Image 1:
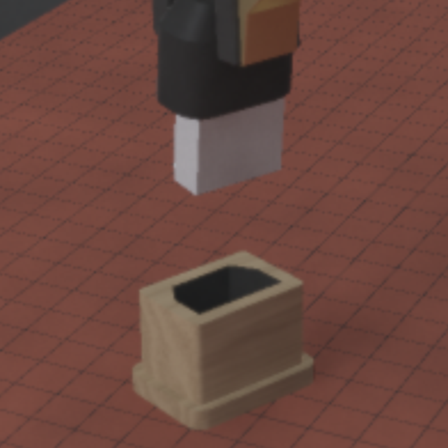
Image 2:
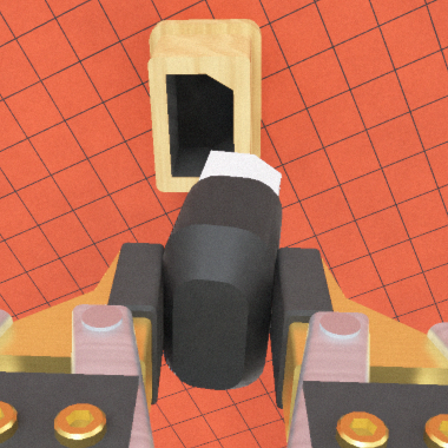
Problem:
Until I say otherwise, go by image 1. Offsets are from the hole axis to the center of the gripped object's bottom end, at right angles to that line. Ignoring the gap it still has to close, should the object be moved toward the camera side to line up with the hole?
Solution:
Yes

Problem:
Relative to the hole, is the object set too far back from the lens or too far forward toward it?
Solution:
Too far back from the lens, 11.3 mm.

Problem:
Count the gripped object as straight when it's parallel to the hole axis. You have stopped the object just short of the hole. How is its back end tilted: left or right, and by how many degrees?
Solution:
Right, 3°

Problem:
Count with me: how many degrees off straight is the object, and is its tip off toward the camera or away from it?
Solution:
4 degrees, away from the camera.

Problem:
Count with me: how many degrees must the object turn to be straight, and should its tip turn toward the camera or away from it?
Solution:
4 degrees, toward the camera.

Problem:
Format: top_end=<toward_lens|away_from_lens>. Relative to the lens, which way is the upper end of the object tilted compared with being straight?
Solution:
top_end=toward_lens

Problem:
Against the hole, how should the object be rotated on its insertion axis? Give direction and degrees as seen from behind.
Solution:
Anticlockwise 4°

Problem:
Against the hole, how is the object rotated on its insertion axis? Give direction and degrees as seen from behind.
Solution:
Clockwise 4°

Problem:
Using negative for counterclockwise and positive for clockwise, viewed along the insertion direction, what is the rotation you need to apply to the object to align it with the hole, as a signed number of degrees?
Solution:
-4°
